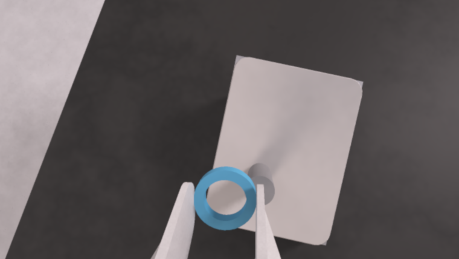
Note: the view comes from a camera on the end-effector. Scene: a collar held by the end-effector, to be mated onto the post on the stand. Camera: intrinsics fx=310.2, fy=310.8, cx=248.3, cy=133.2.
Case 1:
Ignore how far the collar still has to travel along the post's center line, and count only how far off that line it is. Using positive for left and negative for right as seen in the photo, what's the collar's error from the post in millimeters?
+13.5 mm
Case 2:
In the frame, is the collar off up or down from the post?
up
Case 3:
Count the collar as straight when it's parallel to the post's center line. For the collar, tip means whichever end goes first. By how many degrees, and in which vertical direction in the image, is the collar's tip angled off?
8° up
